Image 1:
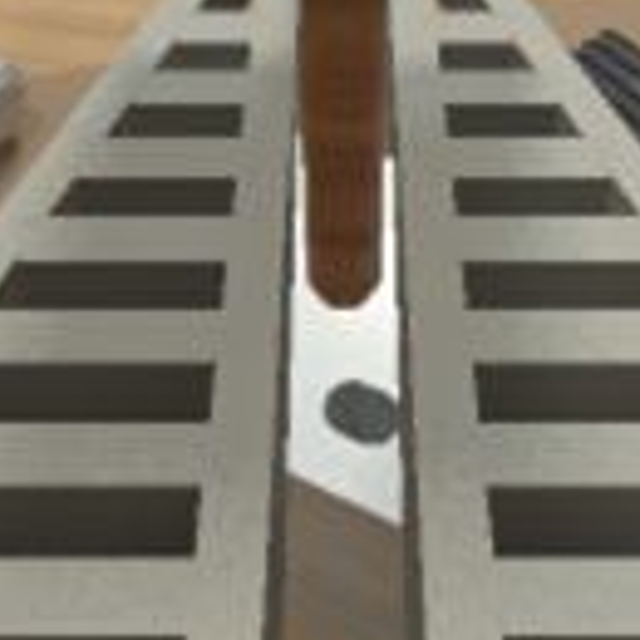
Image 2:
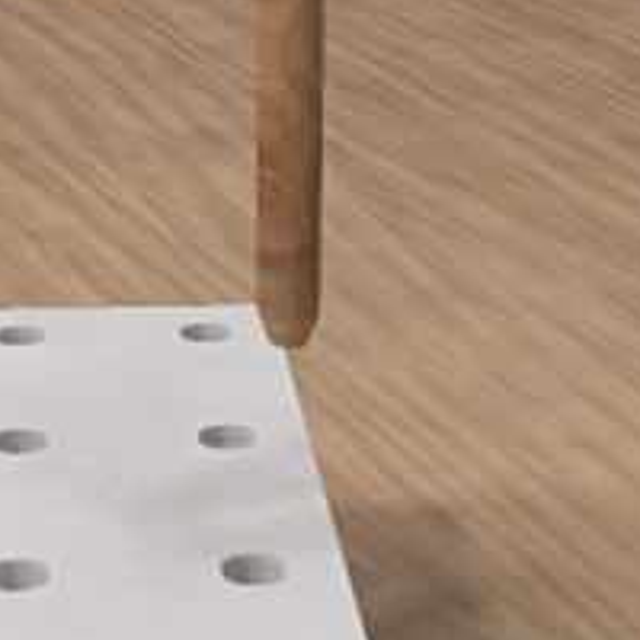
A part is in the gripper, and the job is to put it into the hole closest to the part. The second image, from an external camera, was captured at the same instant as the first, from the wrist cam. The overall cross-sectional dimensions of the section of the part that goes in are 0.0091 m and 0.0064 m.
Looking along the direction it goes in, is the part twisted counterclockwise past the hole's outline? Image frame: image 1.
Yes.
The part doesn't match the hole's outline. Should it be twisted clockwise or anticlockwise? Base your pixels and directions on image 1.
clockwise
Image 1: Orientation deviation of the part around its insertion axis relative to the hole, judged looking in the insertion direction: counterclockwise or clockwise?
counterclockwise
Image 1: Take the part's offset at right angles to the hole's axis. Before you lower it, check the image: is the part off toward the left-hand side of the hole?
Yes
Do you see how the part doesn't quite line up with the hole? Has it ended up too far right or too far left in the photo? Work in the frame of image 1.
It's ended up too far left.
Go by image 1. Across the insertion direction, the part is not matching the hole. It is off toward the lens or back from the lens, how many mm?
Toward the lens, 3 mm.
